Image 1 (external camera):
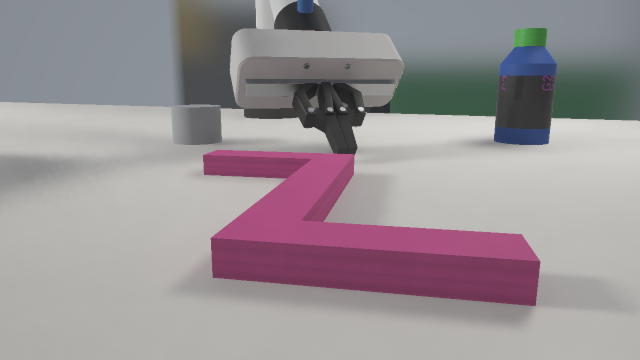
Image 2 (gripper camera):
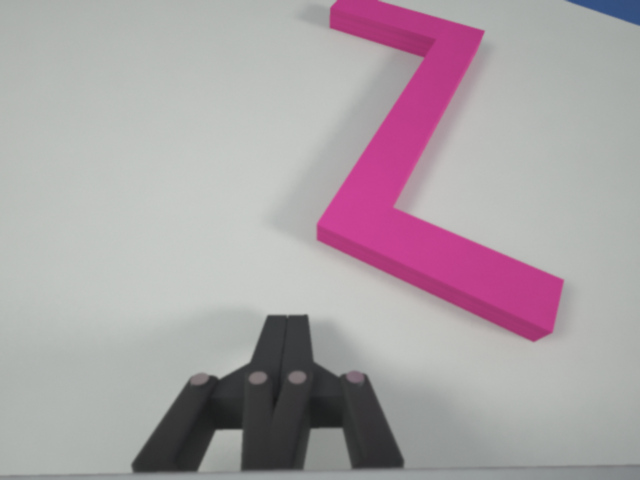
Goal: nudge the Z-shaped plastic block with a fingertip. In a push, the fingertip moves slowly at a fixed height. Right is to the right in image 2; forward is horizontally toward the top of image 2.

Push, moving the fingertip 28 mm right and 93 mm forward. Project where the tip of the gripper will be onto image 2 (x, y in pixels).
(353, 141)

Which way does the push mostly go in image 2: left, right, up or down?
up

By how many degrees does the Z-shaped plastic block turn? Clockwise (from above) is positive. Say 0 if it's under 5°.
9

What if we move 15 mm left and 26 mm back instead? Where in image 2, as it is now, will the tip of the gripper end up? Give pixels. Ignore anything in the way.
(238, 407)
